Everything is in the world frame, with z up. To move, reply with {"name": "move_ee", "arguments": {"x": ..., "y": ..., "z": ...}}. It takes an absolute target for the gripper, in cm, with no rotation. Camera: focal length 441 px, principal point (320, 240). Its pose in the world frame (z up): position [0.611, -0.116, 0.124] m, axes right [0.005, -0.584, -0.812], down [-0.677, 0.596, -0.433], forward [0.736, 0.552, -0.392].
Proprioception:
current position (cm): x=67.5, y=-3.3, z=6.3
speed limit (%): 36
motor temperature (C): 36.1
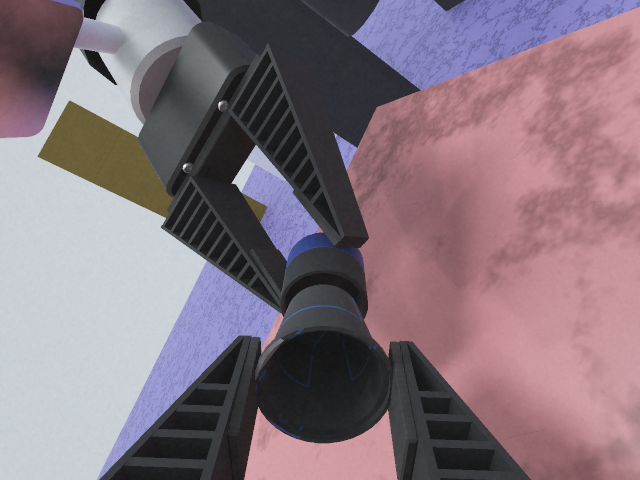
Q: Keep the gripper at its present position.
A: {"name": "move_ee", "arguments": {"x": 67.5, "y": -3.3, "z": 6.3}}

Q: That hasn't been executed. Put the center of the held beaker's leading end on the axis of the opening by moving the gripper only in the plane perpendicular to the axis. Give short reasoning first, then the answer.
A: Now at x=67.5, y=-3.3, z=6.3
Move by x=-0.1, y=0.2, z=-0.2
x: 67.5 - 0.1 = 67.4
y: -3.3 + 0.2 = -3.1
z: 6.3 - 0.2 = 6.1
Answer: {"name": "move_ee", "arguments": {"x": 67.4, "y": -3.1, "z": 6.1}}
